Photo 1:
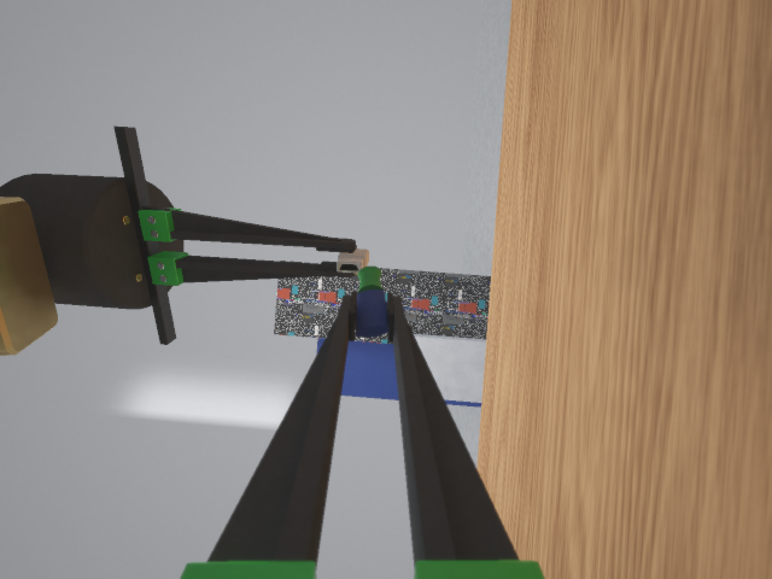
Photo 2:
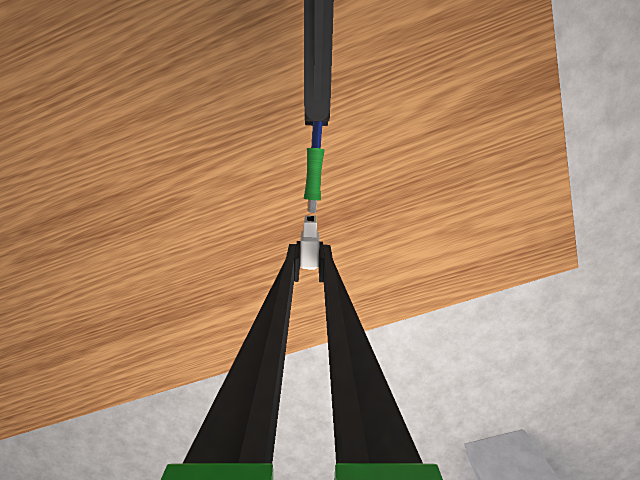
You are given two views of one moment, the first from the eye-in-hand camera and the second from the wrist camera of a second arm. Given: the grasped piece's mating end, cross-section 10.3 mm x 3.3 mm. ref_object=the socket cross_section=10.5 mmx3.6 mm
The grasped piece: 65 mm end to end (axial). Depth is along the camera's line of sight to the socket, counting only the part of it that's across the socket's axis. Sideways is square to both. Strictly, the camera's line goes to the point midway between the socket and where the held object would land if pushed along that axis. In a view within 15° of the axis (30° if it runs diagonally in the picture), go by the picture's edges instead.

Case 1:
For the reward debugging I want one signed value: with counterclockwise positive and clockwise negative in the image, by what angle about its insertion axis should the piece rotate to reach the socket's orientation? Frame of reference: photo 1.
-10°
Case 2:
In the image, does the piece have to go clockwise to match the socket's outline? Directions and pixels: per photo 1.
Yes.
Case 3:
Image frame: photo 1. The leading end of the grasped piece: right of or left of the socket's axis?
Right
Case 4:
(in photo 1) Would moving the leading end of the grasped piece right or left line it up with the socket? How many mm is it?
Left, 10.3 mm
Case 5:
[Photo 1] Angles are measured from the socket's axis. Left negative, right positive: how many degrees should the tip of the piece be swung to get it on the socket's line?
8°
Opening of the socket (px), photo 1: [349, 267]
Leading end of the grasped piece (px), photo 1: [369, 269]
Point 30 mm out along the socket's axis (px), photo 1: [338, 287]
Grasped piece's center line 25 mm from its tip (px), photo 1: [370, 288]
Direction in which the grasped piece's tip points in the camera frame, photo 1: [-0.06, -0.40, 0.91]
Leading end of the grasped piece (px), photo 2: [311, 211]
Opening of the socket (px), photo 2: [310, 218]
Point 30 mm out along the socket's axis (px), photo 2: [312, 154]
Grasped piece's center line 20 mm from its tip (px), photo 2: [314, 172]
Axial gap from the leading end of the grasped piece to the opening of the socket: 0.8 mm
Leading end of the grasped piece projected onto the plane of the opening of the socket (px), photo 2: [311, 213]
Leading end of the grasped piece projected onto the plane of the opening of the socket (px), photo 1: [369, 269]
